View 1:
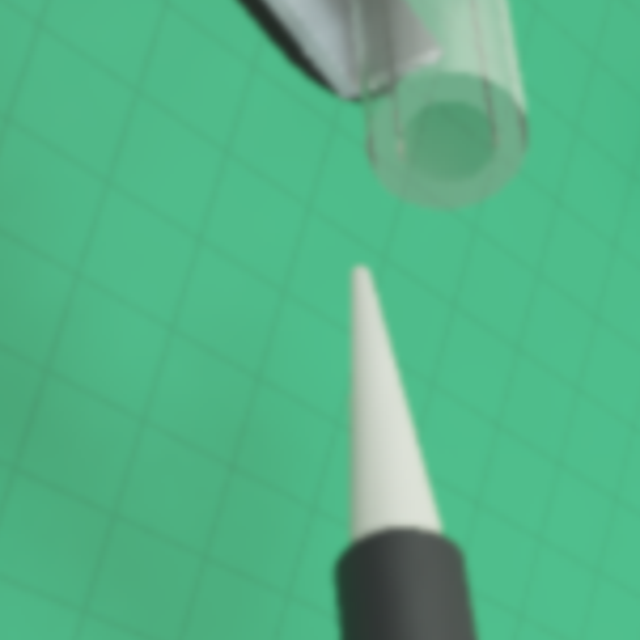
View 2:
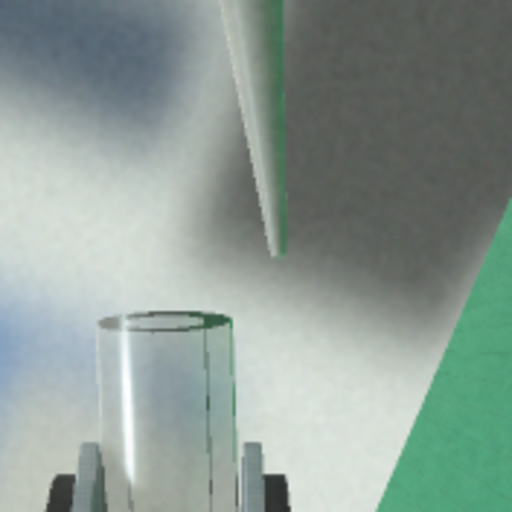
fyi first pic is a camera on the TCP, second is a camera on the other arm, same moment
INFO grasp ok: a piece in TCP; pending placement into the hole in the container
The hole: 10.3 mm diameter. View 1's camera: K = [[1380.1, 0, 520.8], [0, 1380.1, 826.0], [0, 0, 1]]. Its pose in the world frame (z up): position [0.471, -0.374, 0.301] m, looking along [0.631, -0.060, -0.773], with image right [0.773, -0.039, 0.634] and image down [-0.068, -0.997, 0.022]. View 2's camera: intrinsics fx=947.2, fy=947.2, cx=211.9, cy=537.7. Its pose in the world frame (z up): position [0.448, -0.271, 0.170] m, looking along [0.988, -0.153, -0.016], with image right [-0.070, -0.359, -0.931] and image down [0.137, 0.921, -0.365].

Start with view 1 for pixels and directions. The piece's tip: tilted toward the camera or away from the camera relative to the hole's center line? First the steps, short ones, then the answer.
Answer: If it were straight, the piece would be seen about 45° from end-on
It's seen about 40° from end-on
Its back end leans 45 - 40 = 5° toward the camera, so its tip points away from the camera
Answer: Away

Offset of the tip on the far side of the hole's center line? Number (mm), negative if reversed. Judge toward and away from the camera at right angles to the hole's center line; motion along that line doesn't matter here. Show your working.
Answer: View 1: tip at x=360, y=273, hole at x=448, y=144
View 2: tip at x=279, y=256, hole at x=164, y=322
Let g be the gap along the axis, d the offset away from view 1's camera, and s the offset to the right in view 1
s ≈ -11.0 mm
In view 1 it looks 11.2 mm out along the axis: 0.65 g + 0.75 d + 0.04 s = 11.2
In view 2 it looks 7.4 mm out along the axis: 0.99 g - 0.09 d - 0.12 s = 7.4
Solving: g = 7.0 mm, d = 9.5 mm
Answer: 9.5

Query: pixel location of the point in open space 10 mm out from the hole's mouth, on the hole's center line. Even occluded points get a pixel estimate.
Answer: x=458, y=215

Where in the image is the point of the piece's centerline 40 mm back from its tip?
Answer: x=398, y=564

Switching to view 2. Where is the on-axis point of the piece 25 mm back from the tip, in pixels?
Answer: x=255, y=38

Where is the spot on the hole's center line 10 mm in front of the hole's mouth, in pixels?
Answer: x=161, y=239

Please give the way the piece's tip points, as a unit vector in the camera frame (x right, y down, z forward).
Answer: [0.12, 0.99, 0.11]

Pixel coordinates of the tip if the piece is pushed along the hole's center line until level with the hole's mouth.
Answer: x=280, y=315

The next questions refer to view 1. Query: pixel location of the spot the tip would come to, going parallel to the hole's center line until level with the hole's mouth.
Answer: x=355, y=225
